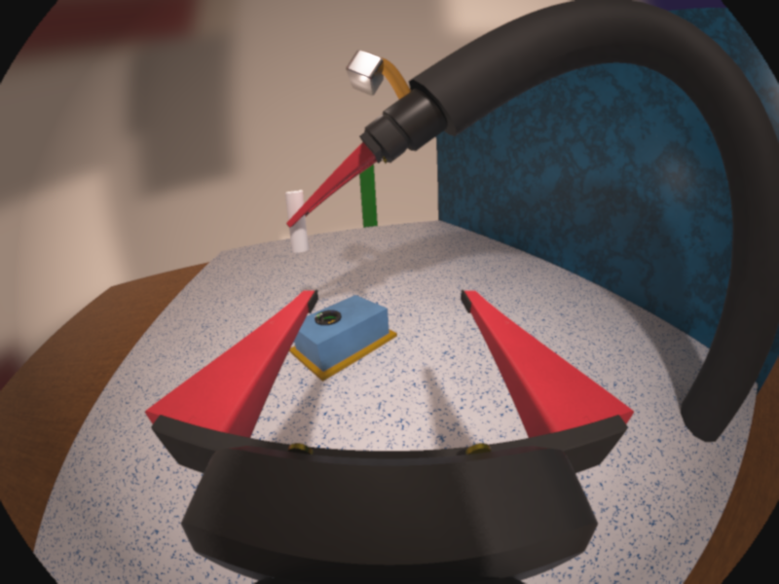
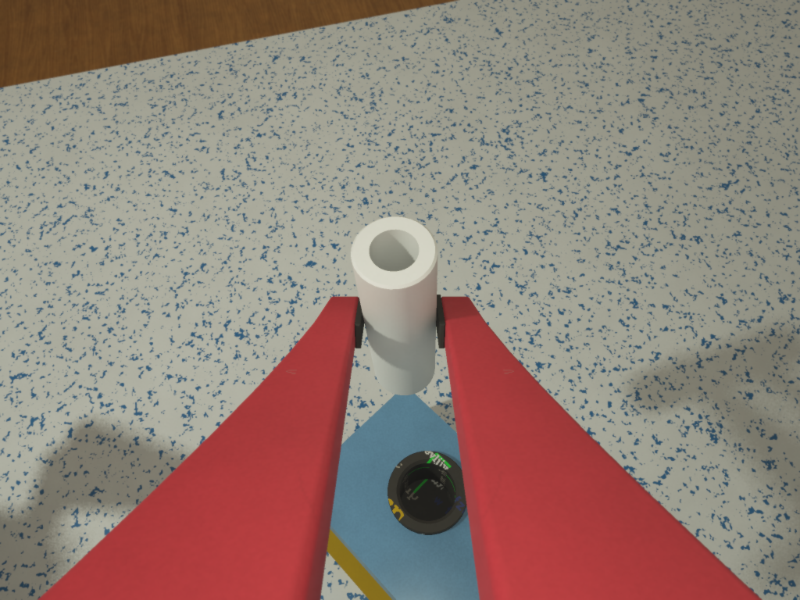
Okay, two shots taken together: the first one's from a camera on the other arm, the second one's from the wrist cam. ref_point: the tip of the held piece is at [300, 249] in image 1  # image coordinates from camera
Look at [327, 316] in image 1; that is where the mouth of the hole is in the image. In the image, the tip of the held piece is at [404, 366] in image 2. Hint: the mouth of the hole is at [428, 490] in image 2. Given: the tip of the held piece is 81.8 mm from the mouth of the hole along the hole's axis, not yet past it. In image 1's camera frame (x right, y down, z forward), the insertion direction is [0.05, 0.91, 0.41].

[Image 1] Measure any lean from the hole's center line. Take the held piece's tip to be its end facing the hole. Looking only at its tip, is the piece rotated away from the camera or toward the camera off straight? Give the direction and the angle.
Away from the camera, 2°
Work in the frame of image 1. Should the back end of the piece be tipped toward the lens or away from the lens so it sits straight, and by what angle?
Away from the lens, 2°
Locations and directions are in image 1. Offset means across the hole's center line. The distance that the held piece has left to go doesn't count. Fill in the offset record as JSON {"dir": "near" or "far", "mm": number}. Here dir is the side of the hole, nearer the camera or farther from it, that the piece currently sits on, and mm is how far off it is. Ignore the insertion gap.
{"dir": "near", "mm": 3.3}
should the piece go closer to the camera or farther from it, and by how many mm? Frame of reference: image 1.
farther from the camera, 3.3 mm
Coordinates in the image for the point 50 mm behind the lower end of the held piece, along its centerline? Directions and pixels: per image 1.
[294, 201]
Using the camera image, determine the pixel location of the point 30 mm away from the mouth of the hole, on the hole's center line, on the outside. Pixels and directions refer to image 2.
[430, 470]
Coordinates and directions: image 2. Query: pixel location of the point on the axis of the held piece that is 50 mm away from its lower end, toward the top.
[396, 275]
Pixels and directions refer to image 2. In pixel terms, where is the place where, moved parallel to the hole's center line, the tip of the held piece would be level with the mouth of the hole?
[406, 450]
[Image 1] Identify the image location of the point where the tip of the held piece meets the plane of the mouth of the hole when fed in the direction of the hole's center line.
[313, 320]
